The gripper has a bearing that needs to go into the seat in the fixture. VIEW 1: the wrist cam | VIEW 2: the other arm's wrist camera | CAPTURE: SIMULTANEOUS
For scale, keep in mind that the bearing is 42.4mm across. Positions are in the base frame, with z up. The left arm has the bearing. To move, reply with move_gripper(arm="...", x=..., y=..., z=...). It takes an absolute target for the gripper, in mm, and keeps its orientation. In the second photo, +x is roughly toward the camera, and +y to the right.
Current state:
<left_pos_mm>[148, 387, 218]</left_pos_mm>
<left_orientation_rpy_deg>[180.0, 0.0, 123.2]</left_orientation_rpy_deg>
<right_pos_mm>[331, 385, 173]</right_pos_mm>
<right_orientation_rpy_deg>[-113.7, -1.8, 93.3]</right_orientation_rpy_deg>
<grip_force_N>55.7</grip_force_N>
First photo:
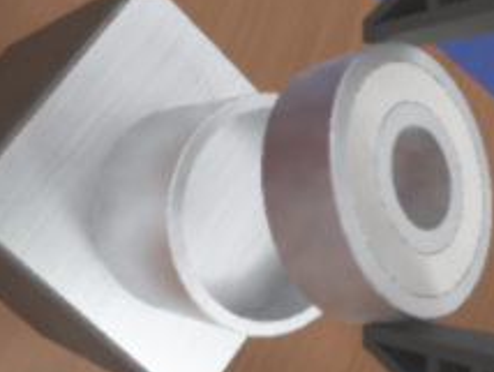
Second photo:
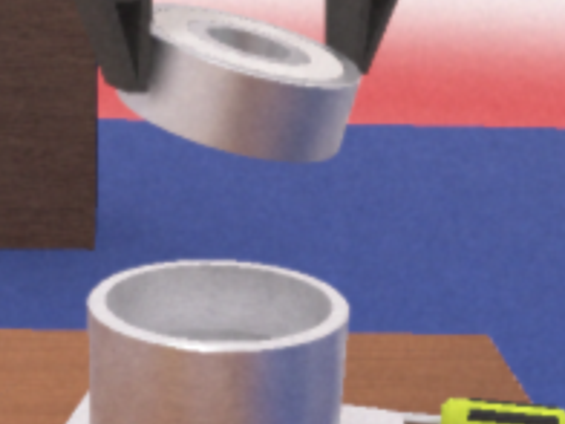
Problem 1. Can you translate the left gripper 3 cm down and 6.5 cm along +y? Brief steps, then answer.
Now at [148, 387, 218]
Move by [0, 65, -30]
x: 148 + 0 = 148
y: 387 + 65 = 452
z: 218 - 30 = 188
=> move_gripper(arm="left", x=148, y=452, z=188)
